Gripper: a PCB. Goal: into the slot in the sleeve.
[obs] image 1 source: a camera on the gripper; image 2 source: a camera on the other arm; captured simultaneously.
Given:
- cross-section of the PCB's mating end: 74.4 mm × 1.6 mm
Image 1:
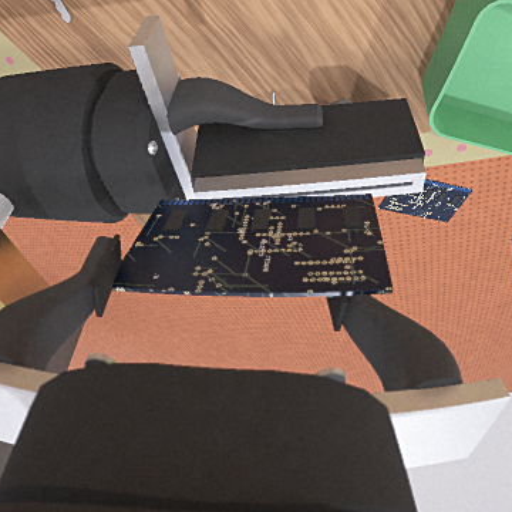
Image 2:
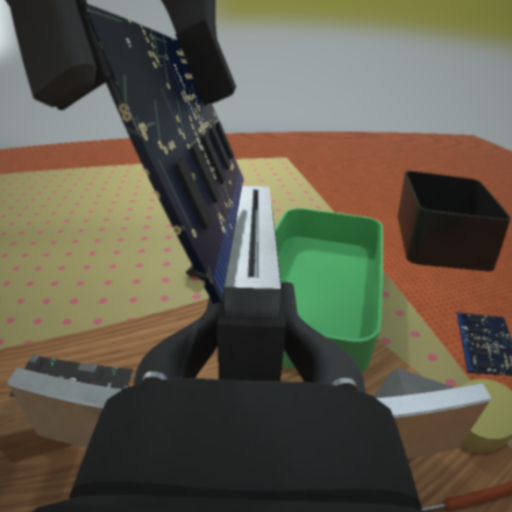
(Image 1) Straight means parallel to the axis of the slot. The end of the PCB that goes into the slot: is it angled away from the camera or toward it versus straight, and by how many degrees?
Away from the camera, 23.6°
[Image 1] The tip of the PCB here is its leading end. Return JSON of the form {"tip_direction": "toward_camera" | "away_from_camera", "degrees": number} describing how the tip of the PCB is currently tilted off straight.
{"tip_direction": "away_from_camera", "degrees": 23.6}
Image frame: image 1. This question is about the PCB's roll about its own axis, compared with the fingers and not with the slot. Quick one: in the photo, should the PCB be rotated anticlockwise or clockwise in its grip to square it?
It should be rotated clockwise in its grip.
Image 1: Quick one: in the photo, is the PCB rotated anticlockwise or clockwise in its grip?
It's rotated anticlockwise in its grip.
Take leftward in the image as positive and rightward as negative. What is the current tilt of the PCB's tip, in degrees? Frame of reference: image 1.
-4.1°
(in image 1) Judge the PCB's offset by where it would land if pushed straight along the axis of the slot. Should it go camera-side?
No.
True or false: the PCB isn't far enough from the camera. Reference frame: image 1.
True
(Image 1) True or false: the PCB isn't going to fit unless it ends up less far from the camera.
False
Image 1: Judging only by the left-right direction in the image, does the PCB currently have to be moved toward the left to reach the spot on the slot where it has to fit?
No
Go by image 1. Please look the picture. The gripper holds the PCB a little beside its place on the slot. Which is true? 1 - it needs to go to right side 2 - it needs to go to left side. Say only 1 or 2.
1
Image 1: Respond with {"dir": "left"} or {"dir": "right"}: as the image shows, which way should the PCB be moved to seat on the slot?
{"dir": "right"}
